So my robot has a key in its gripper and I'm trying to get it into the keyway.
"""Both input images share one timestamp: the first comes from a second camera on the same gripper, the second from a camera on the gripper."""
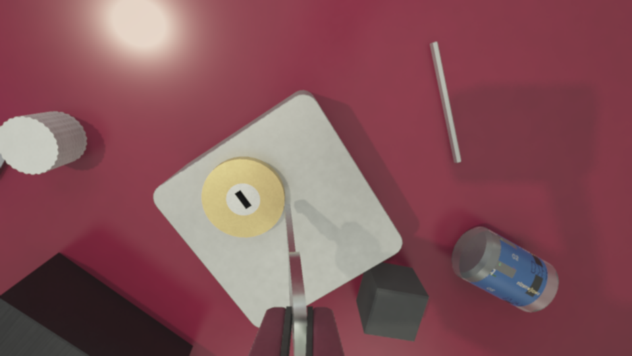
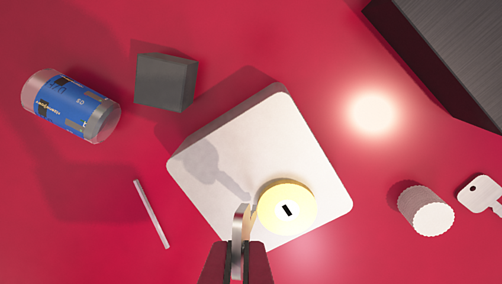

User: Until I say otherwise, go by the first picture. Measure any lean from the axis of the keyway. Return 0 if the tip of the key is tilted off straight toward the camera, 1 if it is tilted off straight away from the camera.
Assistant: 0
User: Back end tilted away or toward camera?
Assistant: away
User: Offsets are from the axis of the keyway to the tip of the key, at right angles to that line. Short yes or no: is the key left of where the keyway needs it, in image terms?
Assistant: No
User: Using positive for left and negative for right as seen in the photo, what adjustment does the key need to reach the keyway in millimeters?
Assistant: +16.9 mm
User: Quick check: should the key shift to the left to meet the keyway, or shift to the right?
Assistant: It should shift to the left.
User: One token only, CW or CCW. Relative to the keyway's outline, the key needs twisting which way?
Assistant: CCW
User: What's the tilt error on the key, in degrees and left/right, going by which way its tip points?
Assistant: 10.0° left
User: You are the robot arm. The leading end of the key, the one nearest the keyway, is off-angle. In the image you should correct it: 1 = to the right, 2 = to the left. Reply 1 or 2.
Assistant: 1
